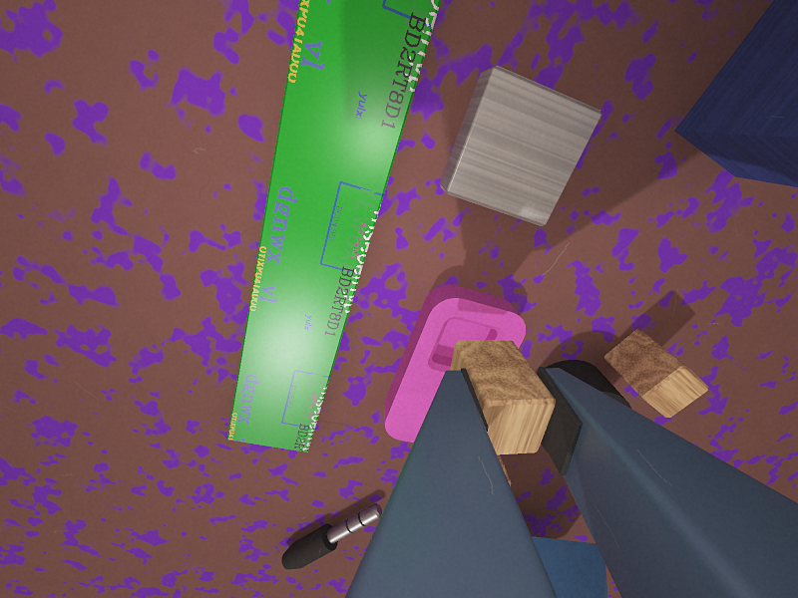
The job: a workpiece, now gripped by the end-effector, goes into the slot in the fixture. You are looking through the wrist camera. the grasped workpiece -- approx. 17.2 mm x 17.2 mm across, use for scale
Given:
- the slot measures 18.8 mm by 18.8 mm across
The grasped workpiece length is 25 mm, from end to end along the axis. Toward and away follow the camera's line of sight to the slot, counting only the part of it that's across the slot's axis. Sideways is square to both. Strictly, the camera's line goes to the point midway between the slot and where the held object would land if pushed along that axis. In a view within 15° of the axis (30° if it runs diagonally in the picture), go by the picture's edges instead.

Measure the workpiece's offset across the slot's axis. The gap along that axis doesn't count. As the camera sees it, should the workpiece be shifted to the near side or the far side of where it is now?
the far side
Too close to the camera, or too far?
Too close.
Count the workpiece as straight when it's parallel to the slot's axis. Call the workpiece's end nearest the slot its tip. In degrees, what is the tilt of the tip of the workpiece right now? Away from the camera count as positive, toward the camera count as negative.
-3.1°
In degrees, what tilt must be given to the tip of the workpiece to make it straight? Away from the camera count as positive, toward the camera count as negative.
+3.1°
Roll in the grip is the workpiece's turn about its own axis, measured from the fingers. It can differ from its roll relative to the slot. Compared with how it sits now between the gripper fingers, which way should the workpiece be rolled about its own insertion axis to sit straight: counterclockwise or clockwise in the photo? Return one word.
counterclockwise
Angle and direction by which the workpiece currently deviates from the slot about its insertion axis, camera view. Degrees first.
13.0° counterclockwise
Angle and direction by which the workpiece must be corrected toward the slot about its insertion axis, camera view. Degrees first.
13.0° clockwise
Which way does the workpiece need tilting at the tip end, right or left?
Right
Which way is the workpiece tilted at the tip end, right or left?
Left
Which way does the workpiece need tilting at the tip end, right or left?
Right
